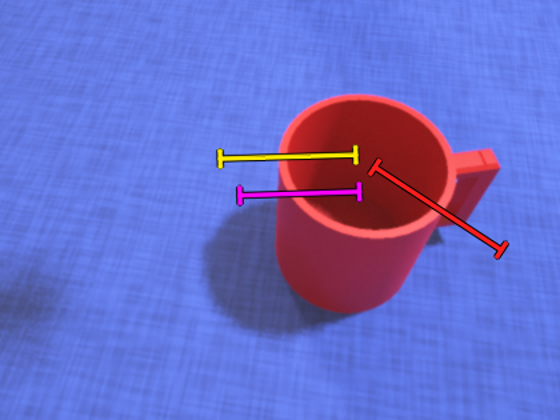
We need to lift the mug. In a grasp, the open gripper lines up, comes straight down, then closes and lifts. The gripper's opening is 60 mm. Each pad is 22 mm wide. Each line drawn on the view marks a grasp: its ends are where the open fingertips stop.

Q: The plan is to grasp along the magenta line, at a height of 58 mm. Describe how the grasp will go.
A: It's held firmly, and lifts cleanly.
